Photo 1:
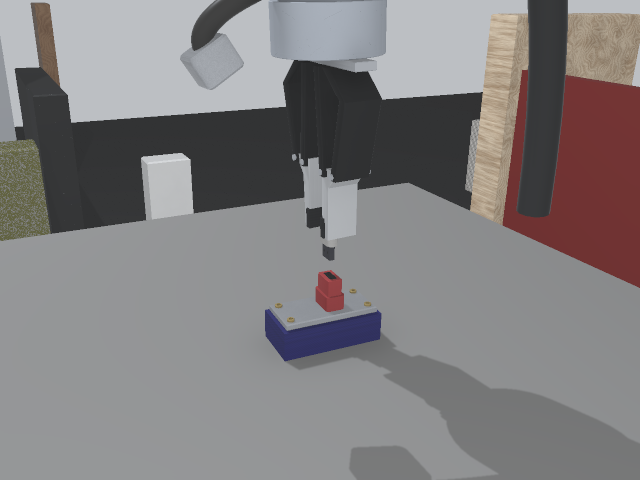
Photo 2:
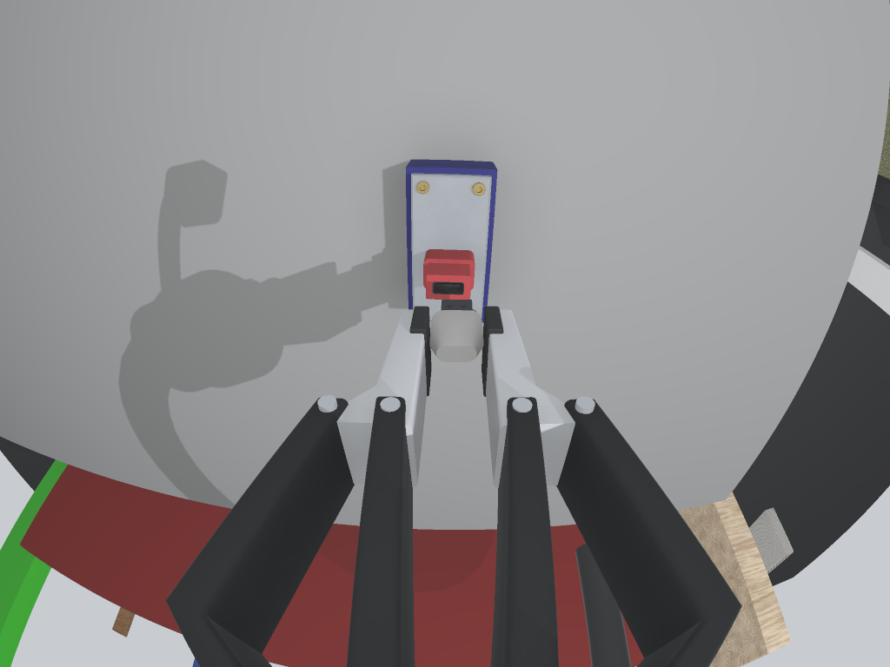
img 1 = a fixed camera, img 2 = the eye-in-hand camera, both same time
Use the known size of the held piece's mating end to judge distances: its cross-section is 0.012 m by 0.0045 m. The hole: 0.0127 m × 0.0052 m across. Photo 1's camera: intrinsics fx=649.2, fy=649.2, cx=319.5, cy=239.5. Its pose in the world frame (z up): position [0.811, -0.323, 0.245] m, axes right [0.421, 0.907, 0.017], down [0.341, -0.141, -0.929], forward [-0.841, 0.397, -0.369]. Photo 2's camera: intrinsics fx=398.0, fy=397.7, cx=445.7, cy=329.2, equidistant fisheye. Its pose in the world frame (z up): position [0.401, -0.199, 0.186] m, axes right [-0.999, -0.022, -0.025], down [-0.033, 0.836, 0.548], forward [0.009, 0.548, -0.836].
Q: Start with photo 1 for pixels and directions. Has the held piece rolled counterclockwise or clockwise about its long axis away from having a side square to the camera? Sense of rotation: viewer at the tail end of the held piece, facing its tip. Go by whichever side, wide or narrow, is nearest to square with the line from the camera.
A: Counterclockwise

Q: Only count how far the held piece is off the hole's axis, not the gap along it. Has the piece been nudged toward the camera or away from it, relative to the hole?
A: Away from it

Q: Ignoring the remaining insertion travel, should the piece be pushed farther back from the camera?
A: No.

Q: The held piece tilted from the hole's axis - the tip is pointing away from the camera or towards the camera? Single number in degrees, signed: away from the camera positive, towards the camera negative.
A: 0

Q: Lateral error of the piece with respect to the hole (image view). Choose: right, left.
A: Left

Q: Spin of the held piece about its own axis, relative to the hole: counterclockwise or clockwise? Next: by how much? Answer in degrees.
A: Counterclockwise, 2 deg

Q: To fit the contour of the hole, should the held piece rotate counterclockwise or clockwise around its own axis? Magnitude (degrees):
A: Clockwise, 2 deg
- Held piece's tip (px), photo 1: (328, 257)
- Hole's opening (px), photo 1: (330, 275)
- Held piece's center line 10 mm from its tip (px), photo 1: (328, 245)
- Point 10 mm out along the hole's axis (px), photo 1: (330, 263)
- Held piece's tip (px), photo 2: (456, 304)
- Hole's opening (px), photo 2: (448, 288)
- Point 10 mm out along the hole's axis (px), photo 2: (447, 299)
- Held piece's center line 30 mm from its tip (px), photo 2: (456, 348)
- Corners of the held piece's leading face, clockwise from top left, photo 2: (441, 299), (472, 299), (471, 309), (441, 308)
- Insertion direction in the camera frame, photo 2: [0.03, -0.55, 0.84]
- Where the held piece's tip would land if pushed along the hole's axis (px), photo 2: (456, 288)
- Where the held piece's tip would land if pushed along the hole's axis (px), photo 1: (327, 273)

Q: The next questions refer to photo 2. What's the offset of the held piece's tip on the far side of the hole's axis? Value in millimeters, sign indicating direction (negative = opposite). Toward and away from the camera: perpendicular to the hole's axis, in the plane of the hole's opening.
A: 0.0

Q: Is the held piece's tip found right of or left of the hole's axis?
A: Right

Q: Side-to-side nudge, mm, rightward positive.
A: -3.7 mm
